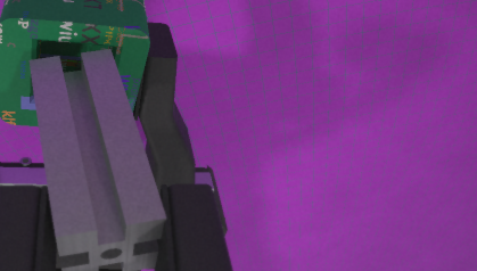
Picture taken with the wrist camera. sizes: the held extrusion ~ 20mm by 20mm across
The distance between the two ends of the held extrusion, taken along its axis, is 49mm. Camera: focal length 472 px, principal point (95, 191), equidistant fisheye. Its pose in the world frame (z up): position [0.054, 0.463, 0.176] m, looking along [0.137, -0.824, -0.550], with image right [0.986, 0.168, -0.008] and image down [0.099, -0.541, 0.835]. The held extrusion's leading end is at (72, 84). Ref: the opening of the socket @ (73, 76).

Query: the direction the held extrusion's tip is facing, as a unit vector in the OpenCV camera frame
[-0.18, -0.80, 0.57]

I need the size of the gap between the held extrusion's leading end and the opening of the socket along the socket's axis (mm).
4.7 mm

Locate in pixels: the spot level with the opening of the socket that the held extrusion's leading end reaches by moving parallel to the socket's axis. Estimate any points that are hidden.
(73, 73)

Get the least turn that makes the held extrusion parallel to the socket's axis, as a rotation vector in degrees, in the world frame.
[1, -11, 0]

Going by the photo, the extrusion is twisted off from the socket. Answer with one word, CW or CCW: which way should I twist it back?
CW

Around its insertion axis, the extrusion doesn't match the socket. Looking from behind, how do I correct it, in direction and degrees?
Clockwise by 8°

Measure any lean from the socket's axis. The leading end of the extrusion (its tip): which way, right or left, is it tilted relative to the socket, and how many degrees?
Left, 11°

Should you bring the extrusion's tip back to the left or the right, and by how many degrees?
The right, 11°

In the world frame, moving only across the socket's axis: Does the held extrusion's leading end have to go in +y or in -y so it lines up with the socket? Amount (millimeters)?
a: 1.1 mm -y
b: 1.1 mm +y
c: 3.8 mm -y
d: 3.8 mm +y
a

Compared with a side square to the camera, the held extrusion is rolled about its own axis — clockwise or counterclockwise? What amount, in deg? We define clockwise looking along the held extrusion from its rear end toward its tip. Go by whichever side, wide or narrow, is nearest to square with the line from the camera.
clockwise, 6°

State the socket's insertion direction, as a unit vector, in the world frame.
[0.00, -0.04, -1.00]

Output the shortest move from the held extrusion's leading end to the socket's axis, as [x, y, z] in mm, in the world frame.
[0.2, -1.1, 0.1]

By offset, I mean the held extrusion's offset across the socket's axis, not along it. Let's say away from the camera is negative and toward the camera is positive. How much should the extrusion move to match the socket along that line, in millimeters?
-1.1 mm

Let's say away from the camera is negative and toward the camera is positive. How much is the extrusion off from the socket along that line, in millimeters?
+1.1 mm

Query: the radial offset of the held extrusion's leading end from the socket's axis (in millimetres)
1.1 mm
